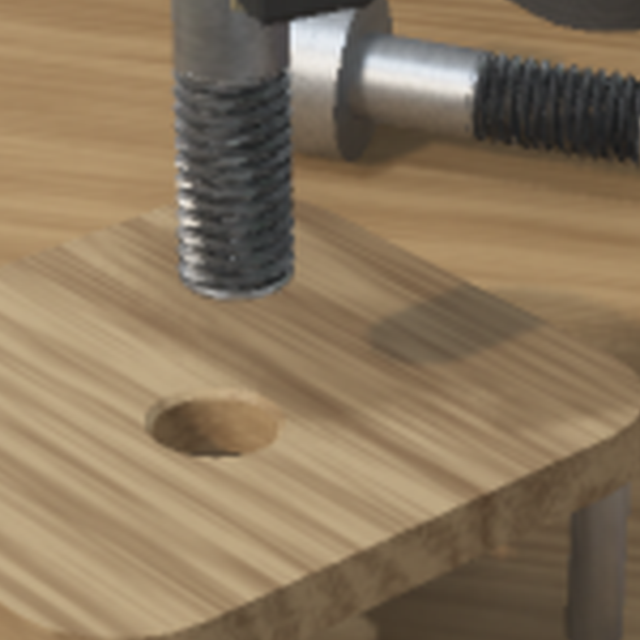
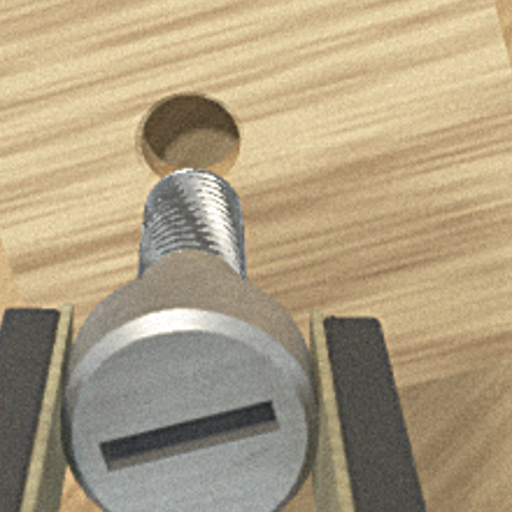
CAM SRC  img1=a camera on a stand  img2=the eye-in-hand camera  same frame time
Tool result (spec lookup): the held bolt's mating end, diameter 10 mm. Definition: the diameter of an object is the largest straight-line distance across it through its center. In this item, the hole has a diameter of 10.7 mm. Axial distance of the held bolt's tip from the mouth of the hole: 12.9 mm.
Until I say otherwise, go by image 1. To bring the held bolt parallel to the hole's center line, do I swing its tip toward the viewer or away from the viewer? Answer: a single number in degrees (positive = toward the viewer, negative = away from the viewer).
0.3

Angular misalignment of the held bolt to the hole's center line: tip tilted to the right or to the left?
Right

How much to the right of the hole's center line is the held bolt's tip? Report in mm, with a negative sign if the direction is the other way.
1.6

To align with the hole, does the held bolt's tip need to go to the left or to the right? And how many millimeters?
Left, 1.6 mm

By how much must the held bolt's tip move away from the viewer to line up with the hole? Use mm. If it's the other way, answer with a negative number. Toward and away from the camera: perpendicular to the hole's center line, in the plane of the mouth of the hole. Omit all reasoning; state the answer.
-1.3

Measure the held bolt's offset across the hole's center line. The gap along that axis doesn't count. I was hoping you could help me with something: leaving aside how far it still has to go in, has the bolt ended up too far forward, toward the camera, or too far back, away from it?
back
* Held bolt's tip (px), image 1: [236, 275]
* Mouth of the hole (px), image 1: [215, 422]
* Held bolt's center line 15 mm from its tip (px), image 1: [233, 111]
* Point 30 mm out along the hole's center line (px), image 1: [219, 93]
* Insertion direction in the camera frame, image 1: [-0.02, 0.96, 0.29]
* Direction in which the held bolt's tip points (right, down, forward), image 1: [0.01, 0.96, 0.29]
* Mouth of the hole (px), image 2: [190, 144]
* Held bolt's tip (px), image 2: [193, 212]
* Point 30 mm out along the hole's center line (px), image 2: [184, 273]
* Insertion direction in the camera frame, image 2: [0.06, -0.30, 0.95]
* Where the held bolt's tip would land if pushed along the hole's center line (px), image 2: [195, 161]
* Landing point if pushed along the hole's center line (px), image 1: [234, 414]
